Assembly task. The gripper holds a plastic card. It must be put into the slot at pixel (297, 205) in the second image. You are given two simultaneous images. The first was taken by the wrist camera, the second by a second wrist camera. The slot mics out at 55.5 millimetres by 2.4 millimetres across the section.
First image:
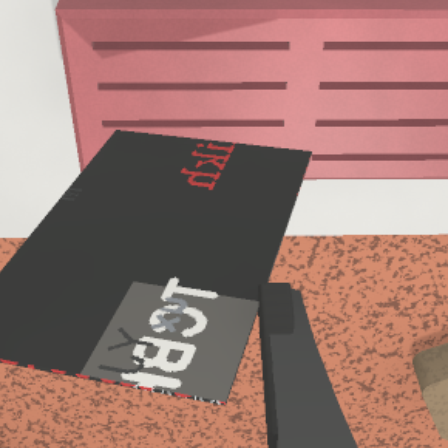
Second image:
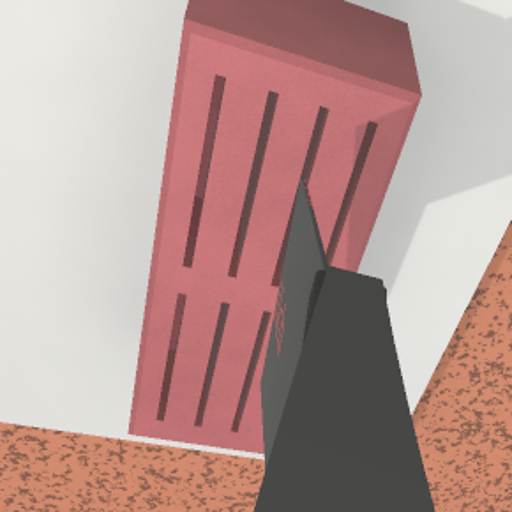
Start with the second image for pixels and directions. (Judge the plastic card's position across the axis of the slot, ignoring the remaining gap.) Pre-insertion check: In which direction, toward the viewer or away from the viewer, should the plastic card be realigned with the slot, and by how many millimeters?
Toward the viewer, 4.8 mm
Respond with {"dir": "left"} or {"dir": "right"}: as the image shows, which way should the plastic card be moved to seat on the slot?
{"dir": "right"}
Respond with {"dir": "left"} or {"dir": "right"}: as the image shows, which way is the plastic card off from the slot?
{"dir": "left"}
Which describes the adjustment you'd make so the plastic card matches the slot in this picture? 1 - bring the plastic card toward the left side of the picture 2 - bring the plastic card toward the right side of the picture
2
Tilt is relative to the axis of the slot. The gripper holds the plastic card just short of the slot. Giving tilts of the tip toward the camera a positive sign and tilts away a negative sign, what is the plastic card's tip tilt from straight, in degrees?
-15.9°
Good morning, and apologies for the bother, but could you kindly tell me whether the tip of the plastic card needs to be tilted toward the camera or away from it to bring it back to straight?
Toward
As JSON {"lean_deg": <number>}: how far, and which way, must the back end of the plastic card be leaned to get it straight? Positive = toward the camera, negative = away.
{"lean_deg": -15.9}
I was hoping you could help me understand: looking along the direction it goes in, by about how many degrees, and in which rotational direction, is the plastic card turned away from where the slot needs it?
1.9° counterclockwise
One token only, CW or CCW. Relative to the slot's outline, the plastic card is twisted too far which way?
CCW
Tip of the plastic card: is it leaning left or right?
Left.
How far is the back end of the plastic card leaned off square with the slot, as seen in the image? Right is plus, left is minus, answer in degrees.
3.8°
